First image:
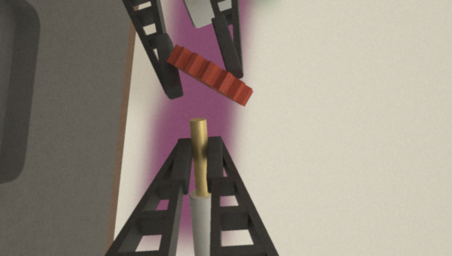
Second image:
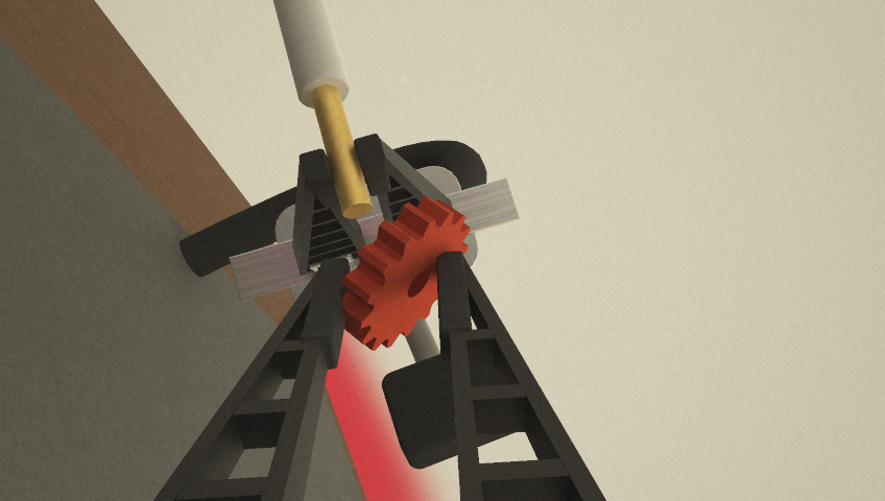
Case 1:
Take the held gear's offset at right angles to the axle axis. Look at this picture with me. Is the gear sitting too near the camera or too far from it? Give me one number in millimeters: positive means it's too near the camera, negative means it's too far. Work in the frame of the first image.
+2.6 mm

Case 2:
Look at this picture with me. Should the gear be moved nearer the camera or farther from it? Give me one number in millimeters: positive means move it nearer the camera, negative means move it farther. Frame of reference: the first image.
-2.6 mm

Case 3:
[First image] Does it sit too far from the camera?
No.

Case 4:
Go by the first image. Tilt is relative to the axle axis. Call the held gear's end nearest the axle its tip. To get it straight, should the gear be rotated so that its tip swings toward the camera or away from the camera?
Away from the camera

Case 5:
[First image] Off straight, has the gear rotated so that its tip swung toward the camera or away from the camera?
Toward the camera

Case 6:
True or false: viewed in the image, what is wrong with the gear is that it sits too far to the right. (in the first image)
True

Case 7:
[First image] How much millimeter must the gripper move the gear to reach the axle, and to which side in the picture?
4.5 mm to the left

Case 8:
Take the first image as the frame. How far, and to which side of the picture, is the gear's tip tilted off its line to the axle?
34° to the left

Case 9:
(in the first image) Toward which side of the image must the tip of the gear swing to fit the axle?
Right

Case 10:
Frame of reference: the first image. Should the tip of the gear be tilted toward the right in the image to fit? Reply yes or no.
yes
